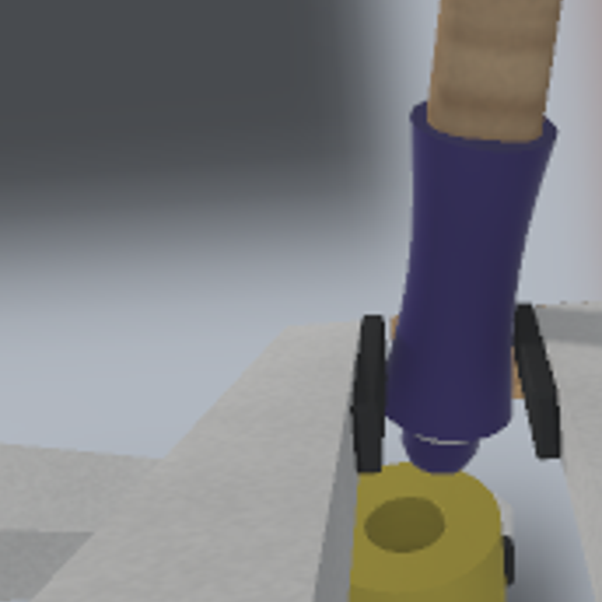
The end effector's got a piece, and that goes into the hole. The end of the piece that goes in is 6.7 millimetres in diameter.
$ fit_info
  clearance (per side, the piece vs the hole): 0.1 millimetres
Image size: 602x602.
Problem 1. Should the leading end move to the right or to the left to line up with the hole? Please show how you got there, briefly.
Leading end at (437, 457), hole at (406, 523)
Gap along the axis ≈ 5.1 mm
Pushed straight in, it lands at (441, 503)
Its miss has a component of 37.4 px to the right
Scale that way ≈ 11.5 px/mm
Offset = 37.4 / 11.5 = 3.3 mm
Answer: Left
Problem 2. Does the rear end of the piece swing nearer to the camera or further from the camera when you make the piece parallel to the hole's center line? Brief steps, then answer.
If it were straight, the piece would be seen about 51° from end-on
It's seen about 56° from end-on
Its rear end leans 56 - 51 = 5° further from the camera, so its leading end points nearer to the camera
Answer: Nearer
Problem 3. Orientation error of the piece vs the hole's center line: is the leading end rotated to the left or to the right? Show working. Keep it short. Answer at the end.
Leading end at (437, 457)
30 mm back along its center line: (482, 135)
If it were straight, that would be at (410, 148)
The difference has a component of 73.7 px to the right
At about 12.91 px/mm, that's 73.7 / 12.91 = 5.7 mm
Its rear end leans asin(5.7 / 30) = 11° that way, so its leading end points to the left
Answer: Left
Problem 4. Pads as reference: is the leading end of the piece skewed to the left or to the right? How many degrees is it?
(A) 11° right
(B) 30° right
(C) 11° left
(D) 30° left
C
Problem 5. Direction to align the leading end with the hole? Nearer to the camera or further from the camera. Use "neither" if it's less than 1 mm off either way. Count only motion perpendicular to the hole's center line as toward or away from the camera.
Nearer
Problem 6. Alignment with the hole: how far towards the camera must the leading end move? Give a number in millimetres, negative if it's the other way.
2.1
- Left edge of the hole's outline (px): (365, 527)
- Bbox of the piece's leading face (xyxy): [408, 440, 467, 474]
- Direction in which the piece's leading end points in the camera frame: [-0.12, 0.91, 0.39]
